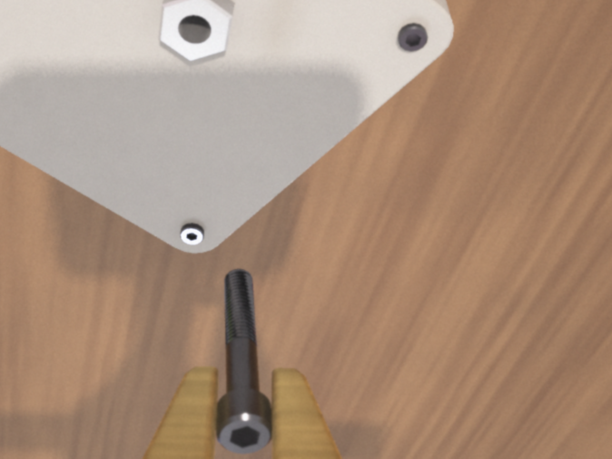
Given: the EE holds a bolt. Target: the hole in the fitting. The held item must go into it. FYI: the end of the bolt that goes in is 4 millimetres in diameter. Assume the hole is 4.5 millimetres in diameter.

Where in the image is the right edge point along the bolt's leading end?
[252, 280]
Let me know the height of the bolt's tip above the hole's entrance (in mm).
17.5 mm
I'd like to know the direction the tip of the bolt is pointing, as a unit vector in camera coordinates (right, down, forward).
[-0.05, -0.49, 0.87]
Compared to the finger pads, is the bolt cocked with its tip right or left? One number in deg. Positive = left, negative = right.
+3
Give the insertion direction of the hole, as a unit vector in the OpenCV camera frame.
[0.04, -0.61, 0.79]
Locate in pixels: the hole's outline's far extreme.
[193, 44]
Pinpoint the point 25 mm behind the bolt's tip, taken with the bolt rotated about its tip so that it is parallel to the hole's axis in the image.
[225, 448]
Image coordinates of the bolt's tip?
[238, 279]
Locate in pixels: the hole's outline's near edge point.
[196, 14]
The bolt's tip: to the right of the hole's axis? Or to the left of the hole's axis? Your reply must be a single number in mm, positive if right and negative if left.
+9.9
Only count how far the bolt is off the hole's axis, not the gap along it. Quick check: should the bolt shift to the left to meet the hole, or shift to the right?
It should shift to the left.
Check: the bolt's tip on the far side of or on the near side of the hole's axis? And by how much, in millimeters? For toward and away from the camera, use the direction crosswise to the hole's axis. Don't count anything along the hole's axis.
far side, 27.7 mm
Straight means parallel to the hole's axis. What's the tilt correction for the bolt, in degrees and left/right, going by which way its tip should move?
4° right
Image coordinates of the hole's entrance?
[194, 29]
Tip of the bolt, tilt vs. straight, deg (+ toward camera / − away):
-9°
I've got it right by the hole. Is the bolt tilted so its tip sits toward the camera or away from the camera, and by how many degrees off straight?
Tip away from the camera, 9°
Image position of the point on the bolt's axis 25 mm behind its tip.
[244, 428]
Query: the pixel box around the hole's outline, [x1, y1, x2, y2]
[177, 14, 211, 44]
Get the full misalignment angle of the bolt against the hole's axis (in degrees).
10 deg
